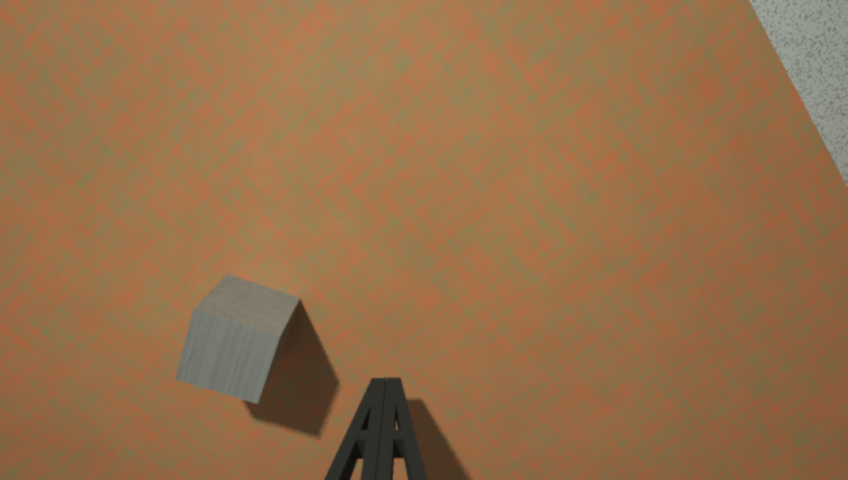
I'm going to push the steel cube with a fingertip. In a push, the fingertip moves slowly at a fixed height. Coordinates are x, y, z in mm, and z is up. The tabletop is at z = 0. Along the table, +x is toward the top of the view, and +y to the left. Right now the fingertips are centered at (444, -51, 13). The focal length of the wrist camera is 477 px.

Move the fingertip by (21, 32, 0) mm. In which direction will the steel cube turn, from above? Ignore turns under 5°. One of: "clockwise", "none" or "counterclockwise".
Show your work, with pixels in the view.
The push goes from (386, 383) to (273, 323).
In the view, it goes mostly left.
The center of mass is at (241, 336).
The push's line passes above the center of mass.
Pushing left, above the center of mass, turns it counterclockwise.
Answer: counterclockwise

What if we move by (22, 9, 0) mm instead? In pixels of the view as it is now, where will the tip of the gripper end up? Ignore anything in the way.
(354, 321)

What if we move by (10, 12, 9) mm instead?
(342, 373)

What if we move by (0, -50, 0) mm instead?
(549, 382)

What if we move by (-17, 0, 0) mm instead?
(387, 429)

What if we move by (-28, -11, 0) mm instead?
(421, 455)
